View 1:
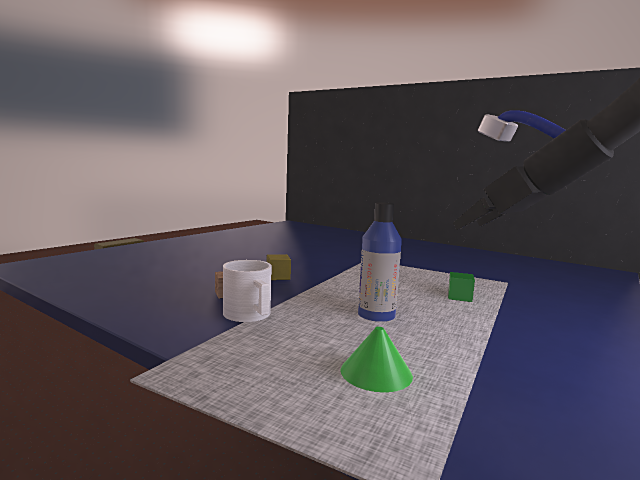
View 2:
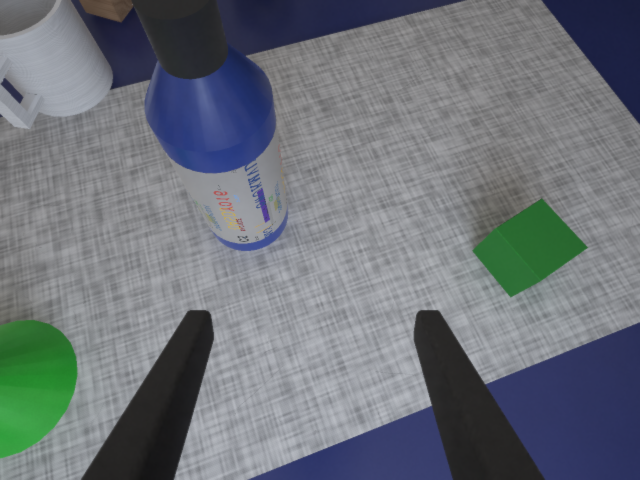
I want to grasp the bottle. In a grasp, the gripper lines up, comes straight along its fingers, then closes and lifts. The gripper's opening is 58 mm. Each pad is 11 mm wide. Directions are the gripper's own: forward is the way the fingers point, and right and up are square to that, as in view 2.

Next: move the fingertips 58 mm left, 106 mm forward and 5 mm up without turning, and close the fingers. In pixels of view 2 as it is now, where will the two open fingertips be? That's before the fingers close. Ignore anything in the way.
[143, 181] and [257, 181]

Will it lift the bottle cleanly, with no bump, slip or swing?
No.
